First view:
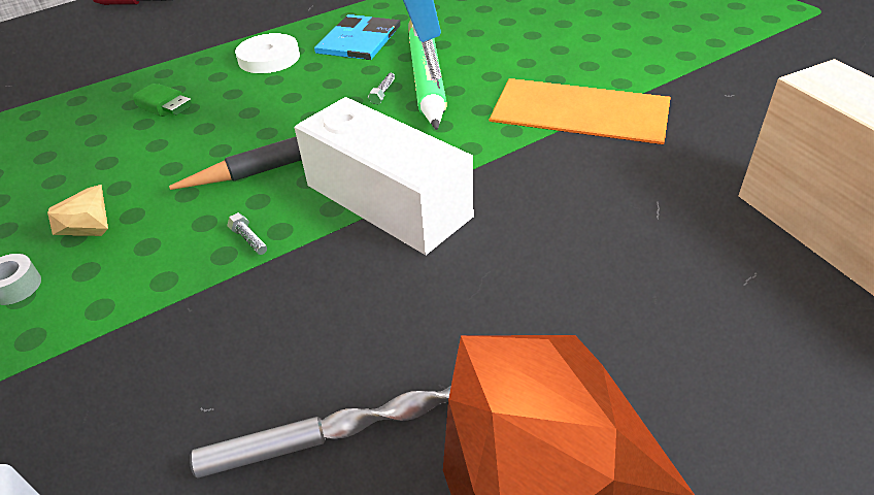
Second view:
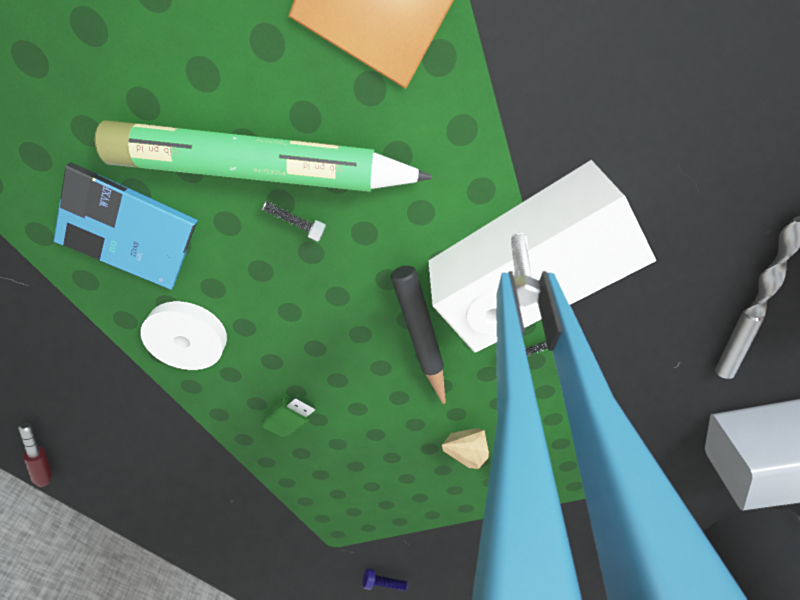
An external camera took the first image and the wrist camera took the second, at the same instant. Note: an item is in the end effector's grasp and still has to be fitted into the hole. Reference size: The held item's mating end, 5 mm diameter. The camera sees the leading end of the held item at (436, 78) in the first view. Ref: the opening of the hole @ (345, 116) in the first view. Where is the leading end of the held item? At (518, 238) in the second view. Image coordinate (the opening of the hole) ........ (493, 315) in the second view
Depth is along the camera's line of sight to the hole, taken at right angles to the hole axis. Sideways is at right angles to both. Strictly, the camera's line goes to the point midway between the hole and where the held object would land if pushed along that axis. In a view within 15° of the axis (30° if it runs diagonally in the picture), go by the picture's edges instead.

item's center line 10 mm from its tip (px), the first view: (431, 57)
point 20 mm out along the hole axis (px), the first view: (338, 76)
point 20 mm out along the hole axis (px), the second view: (502, 350)
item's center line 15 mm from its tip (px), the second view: (522, 270)
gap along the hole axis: 12.9 mm
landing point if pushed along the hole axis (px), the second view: (510, 219)
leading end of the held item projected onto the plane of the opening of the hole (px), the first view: (437, 103)
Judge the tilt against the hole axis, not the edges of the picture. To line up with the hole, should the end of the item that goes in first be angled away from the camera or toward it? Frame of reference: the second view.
away
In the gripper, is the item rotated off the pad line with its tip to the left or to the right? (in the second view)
right
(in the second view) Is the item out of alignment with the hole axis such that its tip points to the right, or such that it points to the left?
right
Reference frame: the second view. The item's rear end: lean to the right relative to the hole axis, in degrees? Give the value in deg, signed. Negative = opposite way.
-9
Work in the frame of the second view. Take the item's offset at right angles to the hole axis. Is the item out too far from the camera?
No
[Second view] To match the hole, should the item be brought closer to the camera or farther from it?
Farther
